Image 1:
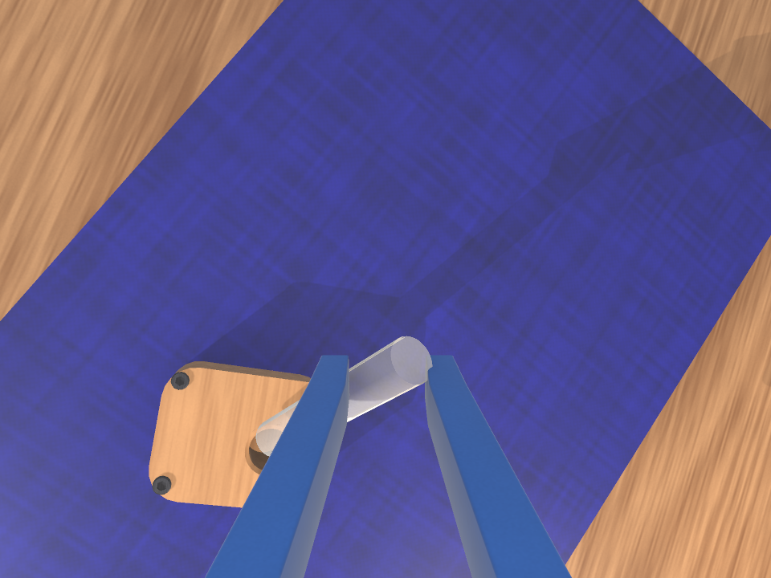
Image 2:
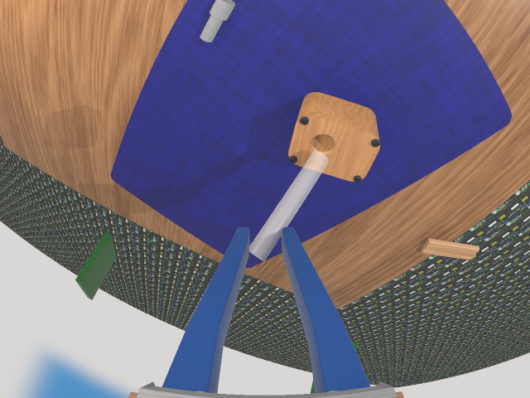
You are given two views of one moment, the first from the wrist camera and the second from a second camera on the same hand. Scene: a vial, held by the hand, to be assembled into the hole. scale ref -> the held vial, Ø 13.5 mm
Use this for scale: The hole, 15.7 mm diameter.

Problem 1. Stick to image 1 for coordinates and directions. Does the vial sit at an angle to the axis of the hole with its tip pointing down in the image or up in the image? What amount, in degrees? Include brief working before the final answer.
Tip at [272, 438]
50 mm back along its center line: [342, 399]
If it were straight, that would be at [285, 468]
The difference has a component of 63.2 px up in the image
At about 3.43 px/mm, that's 63.2 / 3.43 = 18.4 mm
Its tail end leans asin(18.4 / 50) = 22° that way, so its tip points down in the image
Answer: Down, 22 deg
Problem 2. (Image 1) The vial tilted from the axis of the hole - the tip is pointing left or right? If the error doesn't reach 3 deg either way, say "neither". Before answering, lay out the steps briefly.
Tip at [272, 438]
50 mm back along its center line: [342, 399]
If it were straight, that would be at [285, 468]
The difference has a component of 60.0 px right
At about 3.38 px/mm, that's 60.0 / 3.38 = 17.8 mm
Its tail end leans asin(17.8 / 50) = 21° that way, so its tip points left
Answer: Left
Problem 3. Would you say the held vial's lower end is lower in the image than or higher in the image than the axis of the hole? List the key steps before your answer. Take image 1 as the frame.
Tip at [272, 438], hole at [270, 450]
Gap along the axis ≈ 7.7 mm
Pushed straight in, it lands at [270, 435]
Its miss has a component of 15.3 px up in the image
Scale that way ≈ 2.73 px/mm
Offset = 15.3 / 2.73 = 5.6 mm
Answer: Higher
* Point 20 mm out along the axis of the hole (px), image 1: [275, 461]
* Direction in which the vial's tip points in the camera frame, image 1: [-0.55, 0.41, 0.73]
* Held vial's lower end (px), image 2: [321, 156]
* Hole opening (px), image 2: [323, 144]
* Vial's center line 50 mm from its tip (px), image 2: [285, 211]
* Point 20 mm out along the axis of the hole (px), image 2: [320, 160]
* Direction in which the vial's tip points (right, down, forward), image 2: [0.55, -0.79, 0.25]
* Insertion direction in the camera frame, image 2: [0.24, -0.70, 0.67]
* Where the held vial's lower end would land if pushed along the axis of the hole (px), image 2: [322, 150]
